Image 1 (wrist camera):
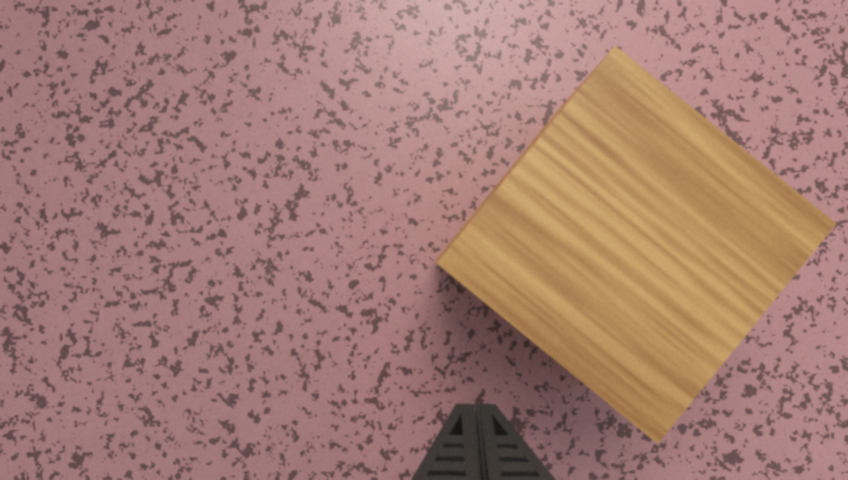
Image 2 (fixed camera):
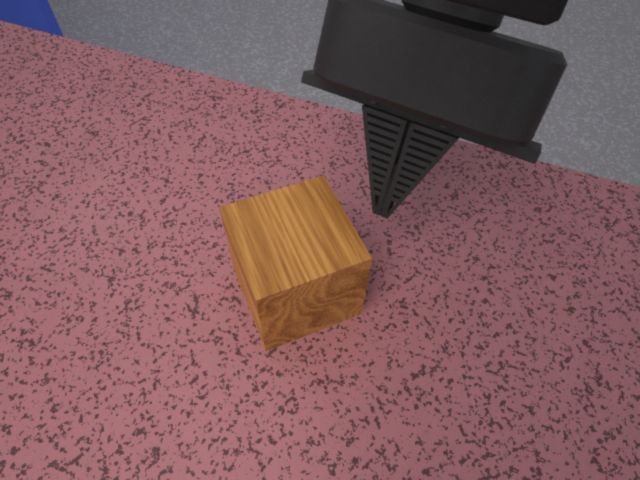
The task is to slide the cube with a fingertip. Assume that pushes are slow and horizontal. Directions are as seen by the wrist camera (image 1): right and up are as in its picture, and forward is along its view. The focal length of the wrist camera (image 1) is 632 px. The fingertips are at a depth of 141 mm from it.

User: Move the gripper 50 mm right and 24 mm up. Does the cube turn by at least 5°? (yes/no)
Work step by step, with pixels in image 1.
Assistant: The push goes from [474, 422] to [700, 313].
In image 1, it goes mostly right.
The center of mass is at [598, 245]. Projected to the push's height, it's at [623, 244].
The push's line passes below the center of mass.
Pushing right, below the center of mass, turns it counterclockwise.
Answer: yes
